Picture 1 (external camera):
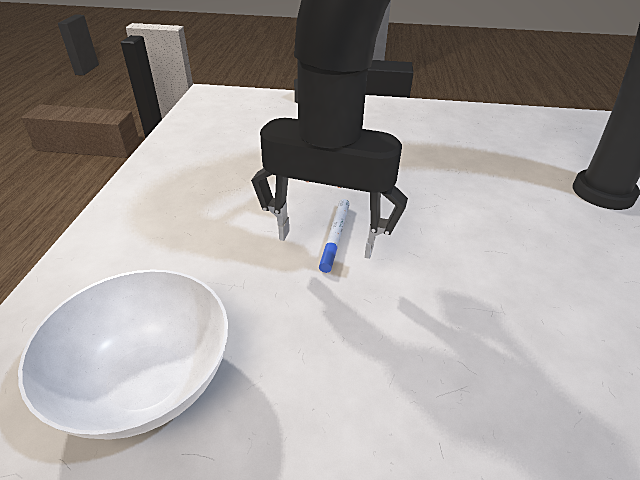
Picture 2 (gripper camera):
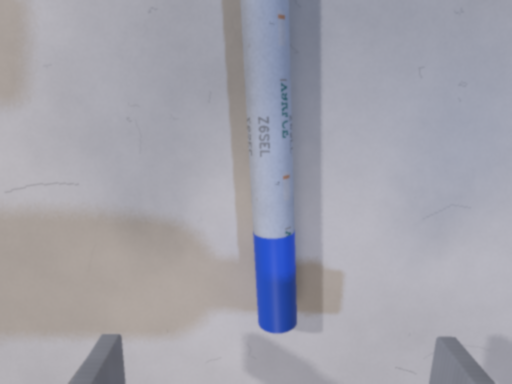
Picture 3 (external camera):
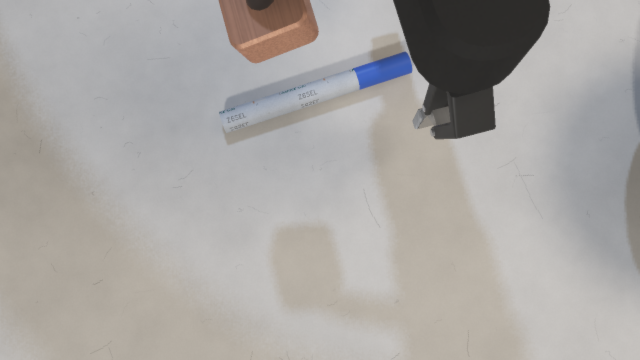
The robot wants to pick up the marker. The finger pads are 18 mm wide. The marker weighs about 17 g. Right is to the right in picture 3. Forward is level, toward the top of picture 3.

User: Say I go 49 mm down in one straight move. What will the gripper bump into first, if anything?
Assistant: The table
